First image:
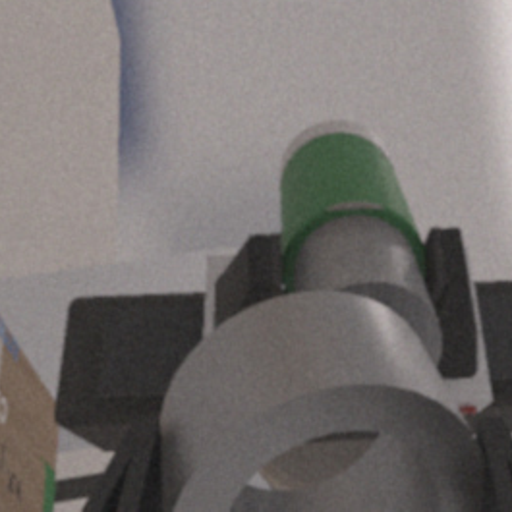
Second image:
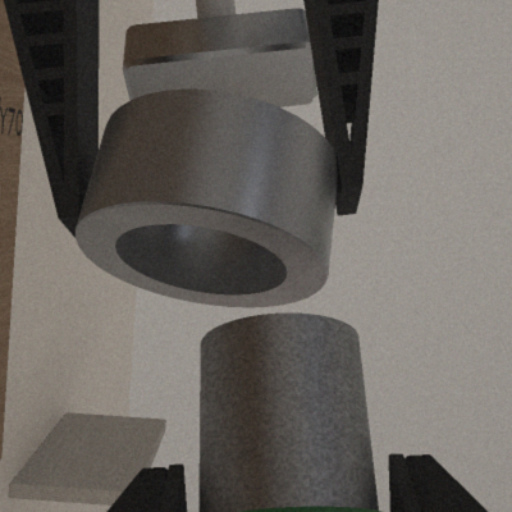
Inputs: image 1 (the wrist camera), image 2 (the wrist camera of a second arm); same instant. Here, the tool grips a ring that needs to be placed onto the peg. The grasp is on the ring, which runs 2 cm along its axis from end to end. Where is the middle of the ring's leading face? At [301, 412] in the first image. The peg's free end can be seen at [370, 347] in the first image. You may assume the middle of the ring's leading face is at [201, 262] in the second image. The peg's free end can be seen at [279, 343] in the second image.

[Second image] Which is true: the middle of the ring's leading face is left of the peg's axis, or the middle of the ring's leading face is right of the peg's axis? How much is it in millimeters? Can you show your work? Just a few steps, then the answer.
Leading end at [201, 262], peg at [279, 343]
Gap along the axis ≈ 13.9 mm
Pushed straight on, it lands at [200, 345]
Its miss has a component of 79.3 px left
Scale that way ≈ 6.49 px/mm
Offset = 79.3 / 6.49 = 12.2 mm
So: Left, 12.2 mm
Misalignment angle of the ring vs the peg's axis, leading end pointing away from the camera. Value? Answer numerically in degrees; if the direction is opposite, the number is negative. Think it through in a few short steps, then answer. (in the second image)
Leading end at [201, 262]
20 mm back along its center line: [221, 158]
If it were straight, that would be at [202, 161]
The difference has a component of 4.2 px toward the camera
At about 3.12 px/mm, that's 4.2 / 3.12 = 1.3 mm
Its back end leans asin(1.3 / 20) = 4° that way, so its leading end points away from the camera
So: 4
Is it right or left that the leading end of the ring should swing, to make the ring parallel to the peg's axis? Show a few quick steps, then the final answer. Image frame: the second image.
Leading end at [201, 262]
20 mm back along its center line: [221, 158]
If it were straight, that would be at [202, 161]
The difference has a component of 19.3 px right
At about 5.6 px/mm, that's 19.3 / 5.6 = 3.4 mm
Its back end leans asin(3.4 / 20) = 10° that way, so its leading end points left
So: Right
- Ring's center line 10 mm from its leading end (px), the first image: [316, 464]
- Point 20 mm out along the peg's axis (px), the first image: [387, 431]
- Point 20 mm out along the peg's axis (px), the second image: [273, 229]
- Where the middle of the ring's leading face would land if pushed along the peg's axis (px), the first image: [298, 355]
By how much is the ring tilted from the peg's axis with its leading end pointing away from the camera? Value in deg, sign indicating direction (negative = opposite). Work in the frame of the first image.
-4
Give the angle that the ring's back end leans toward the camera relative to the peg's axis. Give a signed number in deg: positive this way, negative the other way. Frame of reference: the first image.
-4
